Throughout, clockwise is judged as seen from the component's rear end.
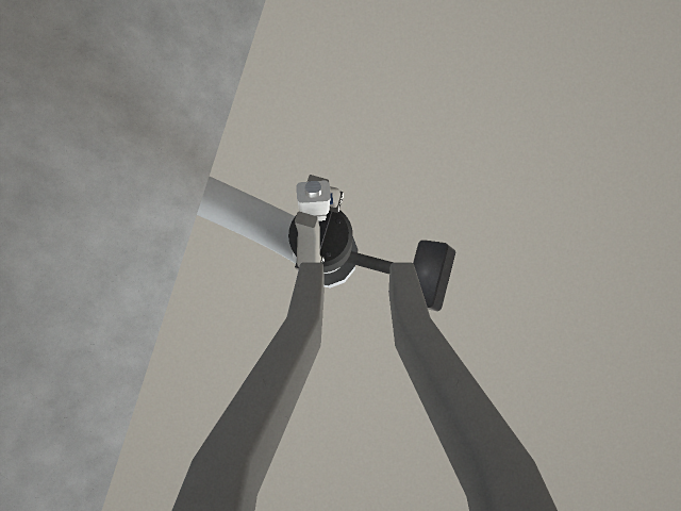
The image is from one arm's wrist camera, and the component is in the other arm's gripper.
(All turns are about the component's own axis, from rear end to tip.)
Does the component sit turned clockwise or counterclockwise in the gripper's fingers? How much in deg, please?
Clockwise, 22°

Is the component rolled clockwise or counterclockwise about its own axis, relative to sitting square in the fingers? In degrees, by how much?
Clockwise, 22°
